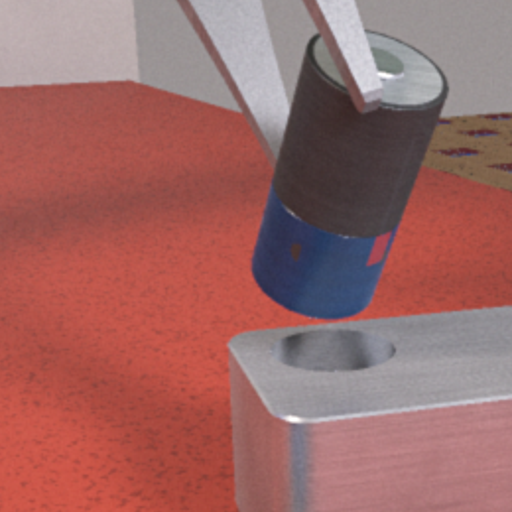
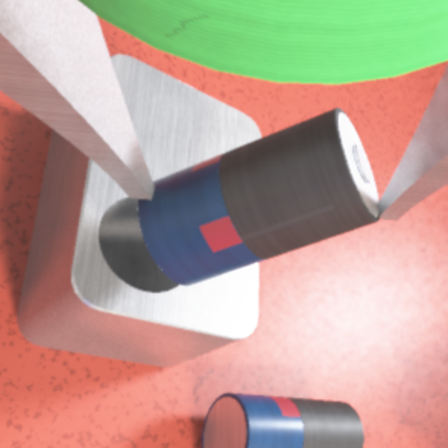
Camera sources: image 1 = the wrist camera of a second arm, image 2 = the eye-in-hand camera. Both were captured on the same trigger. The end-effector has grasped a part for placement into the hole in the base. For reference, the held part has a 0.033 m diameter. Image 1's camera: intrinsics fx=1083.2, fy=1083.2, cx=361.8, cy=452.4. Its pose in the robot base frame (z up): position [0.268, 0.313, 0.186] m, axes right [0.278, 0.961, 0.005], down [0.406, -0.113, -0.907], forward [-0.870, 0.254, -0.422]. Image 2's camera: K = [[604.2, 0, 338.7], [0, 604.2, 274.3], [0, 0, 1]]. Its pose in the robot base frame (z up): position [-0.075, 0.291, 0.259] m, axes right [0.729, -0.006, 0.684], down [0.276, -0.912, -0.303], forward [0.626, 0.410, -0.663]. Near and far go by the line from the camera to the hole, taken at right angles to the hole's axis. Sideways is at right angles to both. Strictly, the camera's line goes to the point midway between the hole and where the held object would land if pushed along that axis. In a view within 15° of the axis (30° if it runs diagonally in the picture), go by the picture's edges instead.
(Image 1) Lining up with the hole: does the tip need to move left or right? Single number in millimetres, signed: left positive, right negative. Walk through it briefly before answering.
Tip at (312, 277), hole at (333, 349)
Gap along the axis ≈ 19.6 mm
Pushed straight in, it lands at (313, 348)
Its miss has a component of 19.3 px left
Scale that way ≈ 3.72 px/mm
Offset = 19.3 / 3.72 = 5.2 mm
Answer: -5.2
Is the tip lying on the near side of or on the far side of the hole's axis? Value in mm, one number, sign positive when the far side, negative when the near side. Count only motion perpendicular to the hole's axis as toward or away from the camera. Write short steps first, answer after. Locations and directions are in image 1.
Image 1: tip at (312, 277), hole at (333, 349)
Image 2: tip at (172, 234), hole at (149, 243)
Let g be the gap along the axis, d the offset away from image 1's camera, and s the offset to the right in image 1
s ≈ -5.2 mm
In image 1 it looks 18.7 mm out along the axis: 0.94 g + 0.33 d = 18.7
In image 2 it looks 1.7 mm across the axis (down is positive): -0.9 d - 0.43 s = 1.7
Solving: g = 19.7 mm, d = 0.6 mm
Answer: +0.6
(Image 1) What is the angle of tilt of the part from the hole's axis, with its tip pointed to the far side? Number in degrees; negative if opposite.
+23
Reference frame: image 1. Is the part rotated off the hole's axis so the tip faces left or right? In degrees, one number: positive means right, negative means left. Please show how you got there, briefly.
Tip at (312, 277)
50 mm back along its center line: (365, 109)
If it were straight, that would be at (309, 76)
The difference has a component of 54.3 px right
At about 4.25 px/mm, that's 54.3 / 4.25 = 12.8 mm
Its rear end leans asin(12.8 / 50) = 15° that way, so its tip points left
Answer: -15
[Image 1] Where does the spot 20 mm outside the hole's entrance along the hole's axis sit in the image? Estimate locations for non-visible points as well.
(332, 276)
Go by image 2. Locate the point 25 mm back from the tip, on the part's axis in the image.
(245, 207)
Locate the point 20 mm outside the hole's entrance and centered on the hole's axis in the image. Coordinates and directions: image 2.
(180, 221)
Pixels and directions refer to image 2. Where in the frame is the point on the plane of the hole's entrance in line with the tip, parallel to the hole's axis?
(141, 255)
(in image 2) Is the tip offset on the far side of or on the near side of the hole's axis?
near side
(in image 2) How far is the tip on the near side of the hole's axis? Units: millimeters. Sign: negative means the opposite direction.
+5.0
